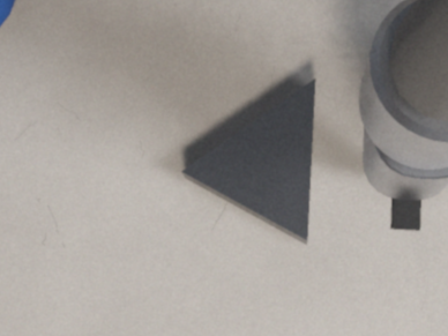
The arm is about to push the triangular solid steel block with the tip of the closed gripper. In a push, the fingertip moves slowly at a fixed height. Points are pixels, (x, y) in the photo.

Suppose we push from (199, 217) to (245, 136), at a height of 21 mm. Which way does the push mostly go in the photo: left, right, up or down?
up

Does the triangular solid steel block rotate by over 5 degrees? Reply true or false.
true
